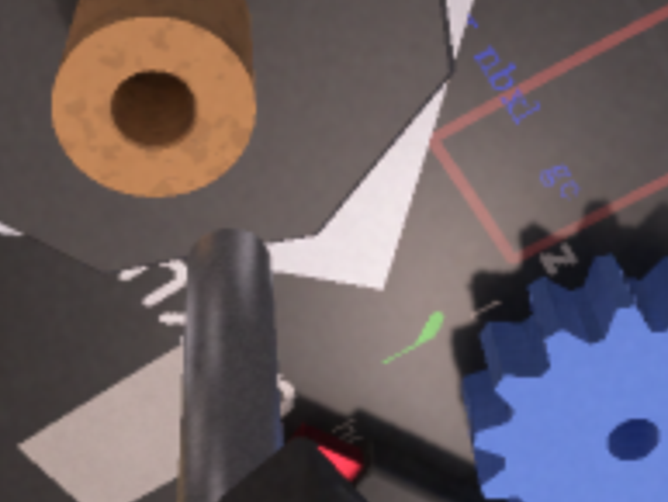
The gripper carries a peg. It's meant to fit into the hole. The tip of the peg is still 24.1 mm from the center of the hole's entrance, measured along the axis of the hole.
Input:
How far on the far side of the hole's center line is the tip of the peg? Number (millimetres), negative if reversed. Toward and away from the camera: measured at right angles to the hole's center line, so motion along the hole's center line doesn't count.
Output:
+2.9
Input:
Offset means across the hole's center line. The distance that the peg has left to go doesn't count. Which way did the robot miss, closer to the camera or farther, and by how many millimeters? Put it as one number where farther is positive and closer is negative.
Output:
+2.9 mm
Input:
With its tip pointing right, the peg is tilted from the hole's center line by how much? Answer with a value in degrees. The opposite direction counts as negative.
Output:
0
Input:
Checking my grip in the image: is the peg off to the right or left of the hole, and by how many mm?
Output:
Right, 7.7 mm
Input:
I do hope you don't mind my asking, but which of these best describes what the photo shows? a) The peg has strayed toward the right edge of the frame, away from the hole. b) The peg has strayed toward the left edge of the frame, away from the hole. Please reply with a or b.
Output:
a
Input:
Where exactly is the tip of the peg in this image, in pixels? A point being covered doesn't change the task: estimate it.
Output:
(229, 261)
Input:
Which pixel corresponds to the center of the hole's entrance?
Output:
(153, 109)
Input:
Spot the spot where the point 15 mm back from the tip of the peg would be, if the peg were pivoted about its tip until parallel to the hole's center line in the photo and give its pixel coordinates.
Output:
(230, 365)
